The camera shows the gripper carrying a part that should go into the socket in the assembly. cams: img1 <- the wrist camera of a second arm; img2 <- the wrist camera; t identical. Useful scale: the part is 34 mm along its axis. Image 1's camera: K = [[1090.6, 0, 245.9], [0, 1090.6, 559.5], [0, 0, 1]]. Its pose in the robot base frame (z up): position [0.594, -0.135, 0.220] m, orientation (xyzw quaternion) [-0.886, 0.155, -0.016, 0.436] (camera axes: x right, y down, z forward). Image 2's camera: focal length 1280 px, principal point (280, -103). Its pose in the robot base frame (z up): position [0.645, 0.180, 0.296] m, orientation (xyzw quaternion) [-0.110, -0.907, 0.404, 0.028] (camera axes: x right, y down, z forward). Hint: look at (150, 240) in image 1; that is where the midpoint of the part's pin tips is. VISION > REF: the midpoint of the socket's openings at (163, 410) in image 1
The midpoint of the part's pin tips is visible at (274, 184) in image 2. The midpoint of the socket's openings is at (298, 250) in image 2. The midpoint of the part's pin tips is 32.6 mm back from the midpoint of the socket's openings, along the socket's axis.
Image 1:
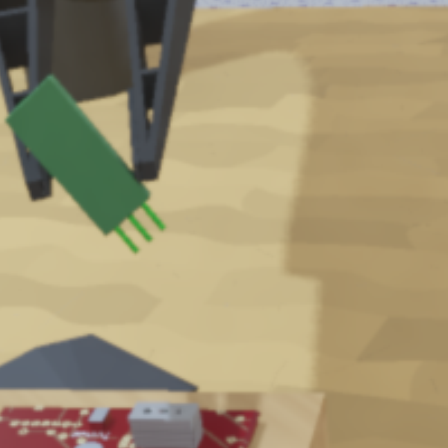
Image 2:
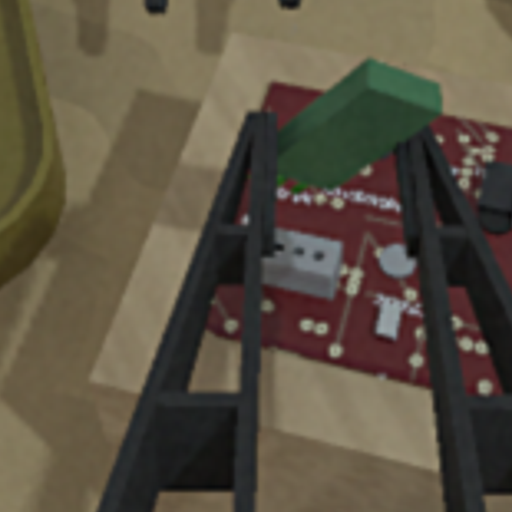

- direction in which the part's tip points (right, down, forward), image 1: [0.63, 0.67, 0.39]
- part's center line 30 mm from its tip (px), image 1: (42, 114)
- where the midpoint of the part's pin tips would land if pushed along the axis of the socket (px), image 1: (175, 386)

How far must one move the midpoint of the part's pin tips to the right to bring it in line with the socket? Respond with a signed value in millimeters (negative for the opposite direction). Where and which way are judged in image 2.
3.1

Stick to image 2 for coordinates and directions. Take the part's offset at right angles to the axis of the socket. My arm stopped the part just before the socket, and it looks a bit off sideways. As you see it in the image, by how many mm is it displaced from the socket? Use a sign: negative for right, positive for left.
+3.1 mm

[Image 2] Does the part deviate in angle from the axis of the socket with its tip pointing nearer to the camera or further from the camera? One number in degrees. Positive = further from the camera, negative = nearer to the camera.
12

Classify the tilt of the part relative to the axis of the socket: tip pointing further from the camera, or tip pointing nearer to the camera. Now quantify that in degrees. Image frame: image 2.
further, 12 degrees

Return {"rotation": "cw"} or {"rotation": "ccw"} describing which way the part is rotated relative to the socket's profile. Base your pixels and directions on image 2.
{"rotation": "ccw"}

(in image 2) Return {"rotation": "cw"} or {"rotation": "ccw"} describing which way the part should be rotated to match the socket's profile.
{"rotation": "cw"}

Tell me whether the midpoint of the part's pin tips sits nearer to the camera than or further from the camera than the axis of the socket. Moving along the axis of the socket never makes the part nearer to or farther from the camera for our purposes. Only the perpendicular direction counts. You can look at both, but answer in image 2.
nearer

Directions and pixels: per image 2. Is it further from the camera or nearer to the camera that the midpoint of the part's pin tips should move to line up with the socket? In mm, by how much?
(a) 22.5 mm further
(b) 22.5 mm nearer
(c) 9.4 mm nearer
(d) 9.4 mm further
d
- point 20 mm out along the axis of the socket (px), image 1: (147, 322)
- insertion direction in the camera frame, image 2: [0.04, 0.74, 0.67]
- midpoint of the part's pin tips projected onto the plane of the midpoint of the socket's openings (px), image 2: (283, 302)
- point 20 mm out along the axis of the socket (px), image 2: (294, 180)
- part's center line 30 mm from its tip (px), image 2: (390, 97)
